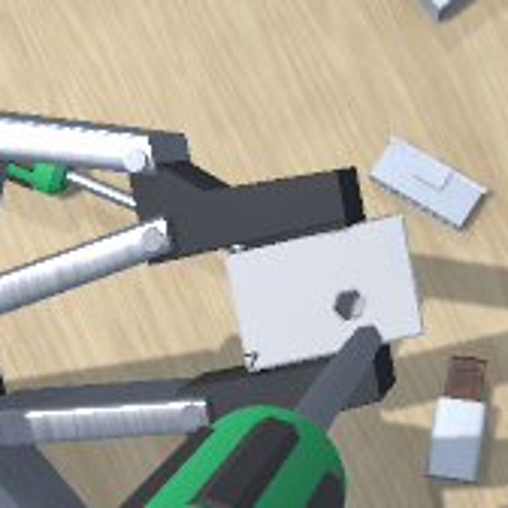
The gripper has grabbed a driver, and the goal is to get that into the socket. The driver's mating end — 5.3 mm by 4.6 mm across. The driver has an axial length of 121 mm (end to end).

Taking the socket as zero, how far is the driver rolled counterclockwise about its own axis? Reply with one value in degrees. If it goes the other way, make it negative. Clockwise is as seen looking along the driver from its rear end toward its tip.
-8.5

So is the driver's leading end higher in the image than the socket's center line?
No

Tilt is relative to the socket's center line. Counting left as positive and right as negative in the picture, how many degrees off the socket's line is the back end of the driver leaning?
9.2°

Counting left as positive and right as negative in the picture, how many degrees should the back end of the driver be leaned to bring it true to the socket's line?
-9.2°

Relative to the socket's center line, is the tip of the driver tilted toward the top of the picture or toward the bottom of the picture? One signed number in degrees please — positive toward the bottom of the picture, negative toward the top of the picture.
-5.6

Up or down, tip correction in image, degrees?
Down 5.6°
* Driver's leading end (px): (367, 338)
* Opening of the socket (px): (350, 306)
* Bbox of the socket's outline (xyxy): [335, 291, 365, 320]
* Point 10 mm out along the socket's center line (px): (351, 310)
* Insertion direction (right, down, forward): [0.17, -0.25, 0.95]
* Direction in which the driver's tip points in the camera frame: [0.32, -0.33, 0.89]

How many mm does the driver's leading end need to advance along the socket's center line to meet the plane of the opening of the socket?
Hard to tell from nearly end-on: roughly 25 to 52 mm. A look from the side would help.
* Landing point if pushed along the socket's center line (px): (363, 322)
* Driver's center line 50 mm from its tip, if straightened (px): (377, 380)
